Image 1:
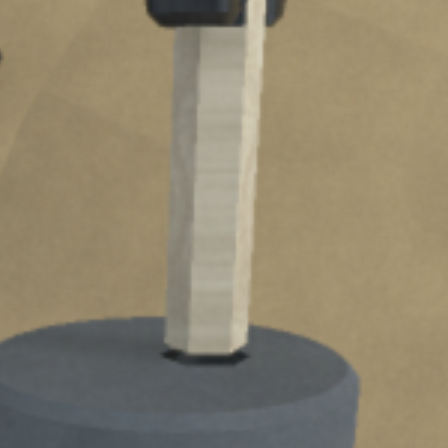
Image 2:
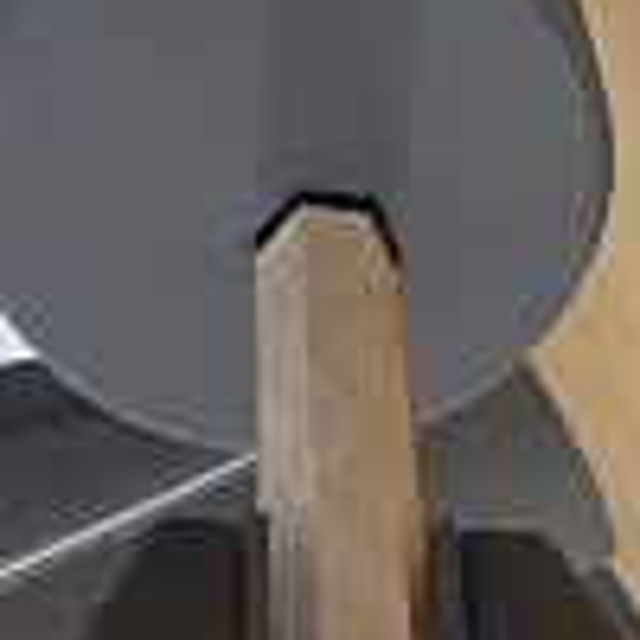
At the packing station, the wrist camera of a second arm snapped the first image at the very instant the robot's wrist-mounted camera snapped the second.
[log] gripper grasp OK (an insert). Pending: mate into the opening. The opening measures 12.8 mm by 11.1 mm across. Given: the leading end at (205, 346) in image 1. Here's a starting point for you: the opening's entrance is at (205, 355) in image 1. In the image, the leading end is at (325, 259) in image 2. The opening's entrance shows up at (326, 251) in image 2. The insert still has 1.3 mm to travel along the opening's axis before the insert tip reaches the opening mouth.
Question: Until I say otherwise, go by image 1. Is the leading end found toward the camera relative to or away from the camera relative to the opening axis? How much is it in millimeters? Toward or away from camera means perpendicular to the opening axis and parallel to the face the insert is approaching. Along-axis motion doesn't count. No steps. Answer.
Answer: toward, 0.1 mm
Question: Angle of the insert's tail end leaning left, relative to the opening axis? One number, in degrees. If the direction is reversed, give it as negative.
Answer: 0
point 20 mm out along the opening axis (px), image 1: (211, 209)
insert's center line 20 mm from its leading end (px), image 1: (211, 199)
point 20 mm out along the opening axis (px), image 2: (335, 386)
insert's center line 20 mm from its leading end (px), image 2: (333, 396)
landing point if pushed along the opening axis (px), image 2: (324, 251)
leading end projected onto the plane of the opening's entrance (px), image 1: (205, 355)
